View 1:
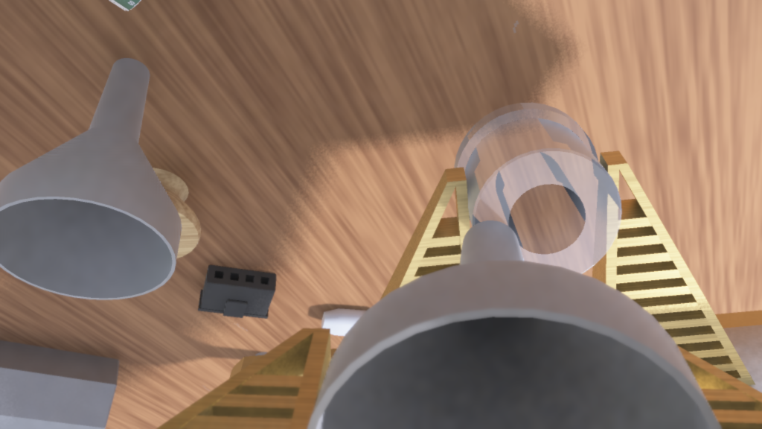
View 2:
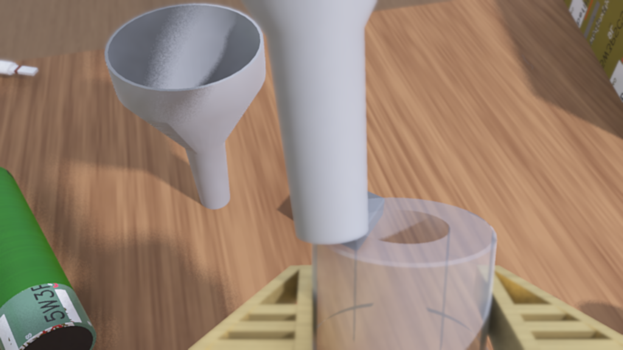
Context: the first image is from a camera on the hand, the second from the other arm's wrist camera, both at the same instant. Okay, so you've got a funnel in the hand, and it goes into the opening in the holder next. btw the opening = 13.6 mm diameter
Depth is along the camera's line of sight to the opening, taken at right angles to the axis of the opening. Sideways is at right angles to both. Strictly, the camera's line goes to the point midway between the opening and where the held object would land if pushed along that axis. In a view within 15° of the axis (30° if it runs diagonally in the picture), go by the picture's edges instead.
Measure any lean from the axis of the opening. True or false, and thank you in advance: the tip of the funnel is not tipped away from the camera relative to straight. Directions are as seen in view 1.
False

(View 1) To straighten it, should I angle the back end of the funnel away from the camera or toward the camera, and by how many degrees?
Away from the camera, 4 degrees

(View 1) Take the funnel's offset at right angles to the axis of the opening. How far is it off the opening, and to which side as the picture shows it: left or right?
11.0 mm to the left

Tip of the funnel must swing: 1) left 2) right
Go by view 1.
1

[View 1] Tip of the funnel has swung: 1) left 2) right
2

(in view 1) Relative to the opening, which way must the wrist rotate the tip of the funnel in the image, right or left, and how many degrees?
Left, 4 degrees

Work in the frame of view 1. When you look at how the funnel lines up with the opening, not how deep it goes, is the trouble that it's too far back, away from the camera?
Yes
